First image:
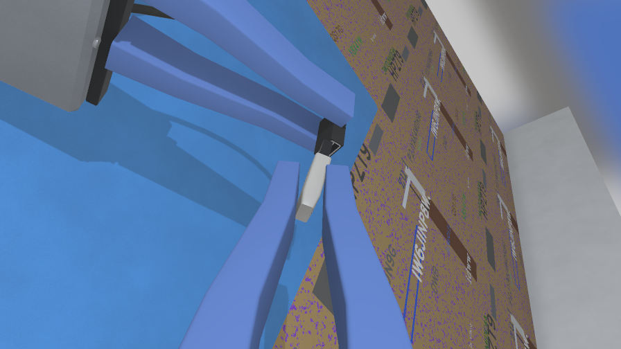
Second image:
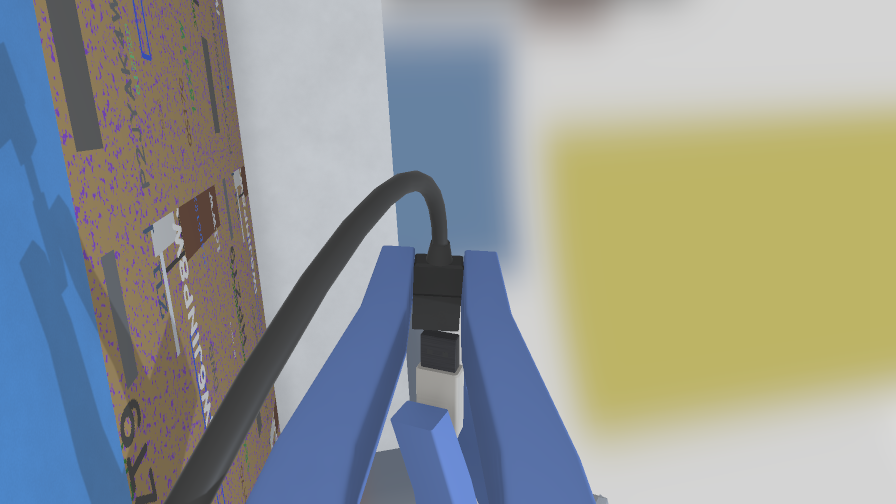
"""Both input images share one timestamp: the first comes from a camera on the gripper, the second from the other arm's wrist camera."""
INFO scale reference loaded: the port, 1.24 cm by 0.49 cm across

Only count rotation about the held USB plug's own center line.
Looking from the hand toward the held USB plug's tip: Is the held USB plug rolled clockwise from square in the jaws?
Yes
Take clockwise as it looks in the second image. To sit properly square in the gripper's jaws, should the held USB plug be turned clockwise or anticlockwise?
Clockwise
